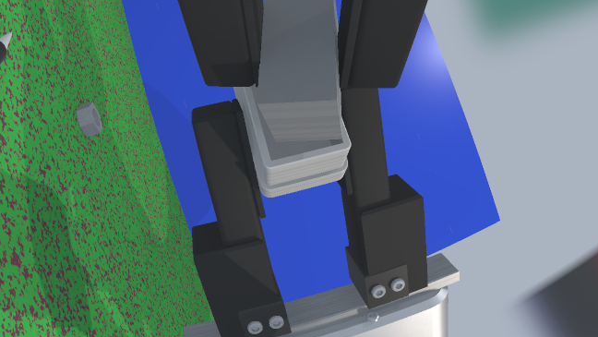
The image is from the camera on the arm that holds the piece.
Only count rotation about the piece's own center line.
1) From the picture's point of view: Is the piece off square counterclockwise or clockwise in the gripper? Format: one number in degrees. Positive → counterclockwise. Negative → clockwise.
0

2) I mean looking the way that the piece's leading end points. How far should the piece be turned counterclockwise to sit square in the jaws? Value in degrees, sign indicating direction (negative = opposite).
0
